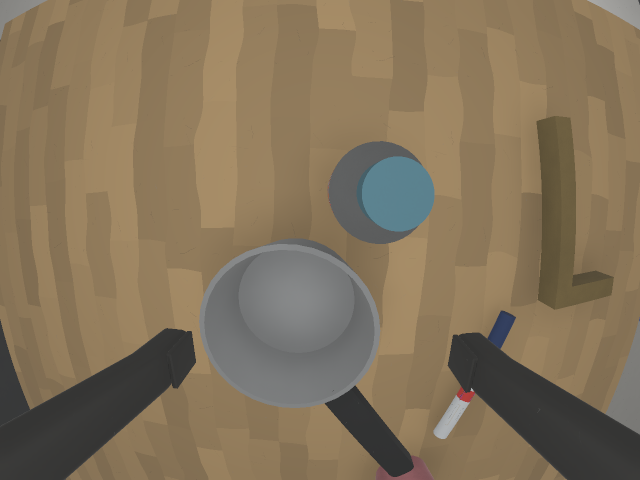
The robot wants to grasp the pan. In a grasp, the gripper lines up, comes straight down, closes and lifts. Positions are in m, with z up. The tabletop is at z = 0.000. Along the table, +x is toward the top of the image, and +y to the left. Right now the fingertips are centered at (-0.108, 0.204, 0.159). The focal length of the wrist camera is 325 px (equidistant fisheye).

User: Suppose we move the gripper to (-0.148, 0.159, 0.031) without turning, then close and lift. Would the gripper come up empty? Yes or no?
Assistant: No
